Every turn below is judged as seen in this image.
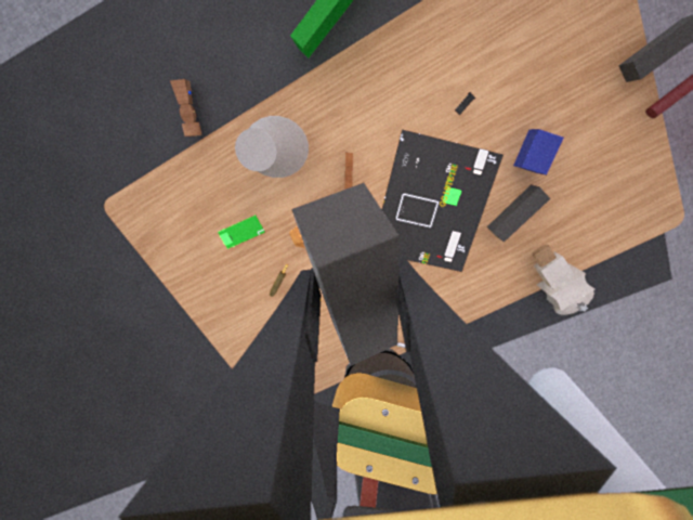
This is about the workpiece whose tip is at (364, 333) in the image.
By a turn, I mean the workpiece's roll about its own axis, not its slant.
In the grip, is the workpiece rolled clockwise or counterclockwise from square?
Counterclockwise
